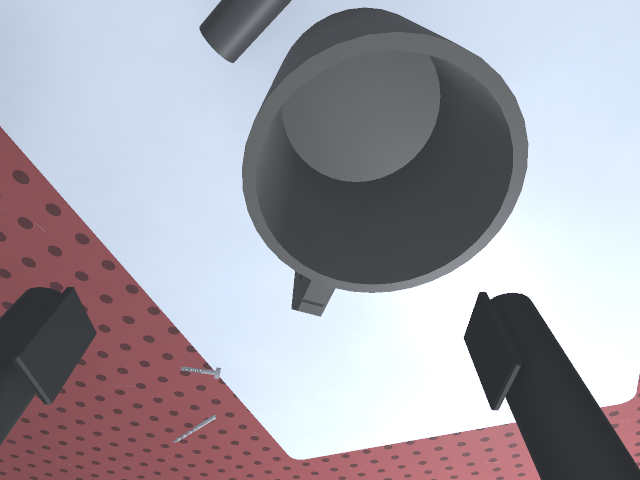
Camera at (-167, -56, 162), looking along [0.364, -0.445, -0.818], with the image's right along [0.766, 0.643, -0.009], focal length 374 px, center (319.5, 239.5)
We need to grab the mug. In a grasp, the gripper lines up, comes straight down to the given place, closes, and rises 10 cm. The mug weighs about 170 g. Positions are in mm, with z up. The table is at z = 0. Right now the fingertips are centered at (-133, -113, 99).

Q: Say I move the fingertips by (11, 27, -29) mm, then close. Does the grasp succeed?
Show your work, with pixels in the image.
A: Open fingertips: (215, 201) and (540, 204)
Their height above the table: 70 mm
Way in: clear.
The fingers overlap it by 5 mm from their tips.
Width at the pads: 70 mm
Once gripped, the pads press on it head-on.
Weight: about 170 g
Center of mass: (359, 149), 2 mm horizontally from the middle of where it's gripped
The pads can hold that.
Answer: Yes.
